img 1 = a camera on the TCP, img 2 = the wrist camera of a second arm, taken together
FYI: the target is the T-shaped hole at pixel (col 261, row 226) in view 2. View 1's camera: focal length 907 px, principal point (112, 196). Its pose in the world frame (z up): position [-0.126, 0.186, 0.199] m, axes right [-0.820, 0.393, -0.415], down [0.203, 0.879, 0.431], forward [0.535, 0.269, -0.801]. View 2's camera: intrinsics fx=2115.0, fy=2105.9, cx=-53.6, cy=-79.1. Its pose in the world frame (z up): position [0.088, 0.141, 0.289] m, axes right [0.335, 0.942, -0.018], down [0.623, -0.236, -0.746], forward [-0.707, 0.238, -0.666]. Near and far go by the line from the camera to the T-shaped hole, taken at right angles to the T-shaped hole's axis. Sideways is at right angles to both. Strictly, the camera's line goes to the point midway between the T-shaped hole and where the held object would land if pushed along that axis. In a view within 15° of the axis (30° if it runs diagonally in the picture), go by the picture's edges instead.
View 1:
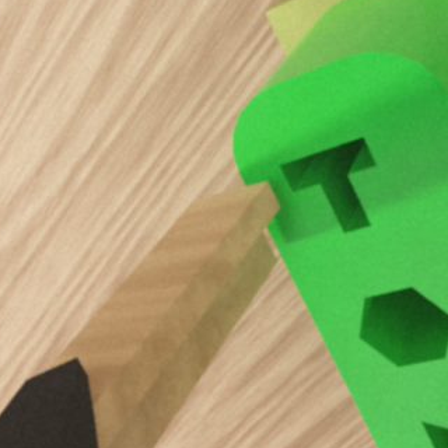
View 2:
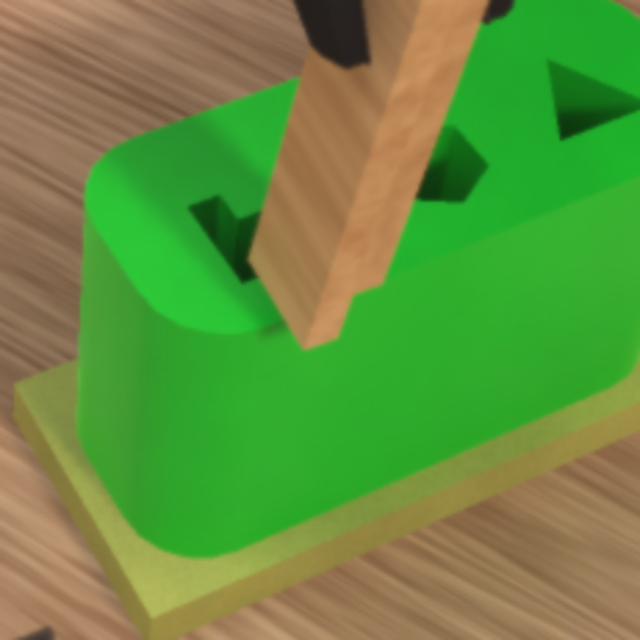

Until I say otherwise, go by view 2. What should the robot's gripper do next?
Swing the gripped T-shaped piece's rear end 5° left and 4° away from the camera, pivoting on its tip. Shift the gripped T-shaped piece 9 mm left and 12 mm away from the camera. Then slide it straight in.
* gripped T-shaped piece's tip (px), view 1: (249, 226)
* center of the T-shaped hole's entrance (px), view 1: (339, 191)
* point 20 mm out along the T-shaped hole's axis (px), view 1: (310, 249)
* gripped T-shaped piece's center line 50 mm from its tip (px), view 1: (103, 421)
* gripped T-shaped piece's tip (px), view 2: (324, 288)
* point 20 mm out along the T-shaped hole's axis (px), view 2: (273, 127)
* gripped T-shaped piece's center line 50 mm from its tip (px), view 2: (405, 47)
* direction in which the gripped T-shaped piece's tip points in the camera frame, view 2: [-0.06, 0.68, 0.73]
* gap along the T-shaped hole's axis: 4 mm
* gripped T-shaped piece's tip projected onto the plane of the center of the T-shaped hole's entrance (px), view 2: (320, 308)
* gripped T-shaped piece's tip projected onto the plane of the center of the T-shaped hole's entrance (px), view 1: (256, 215)
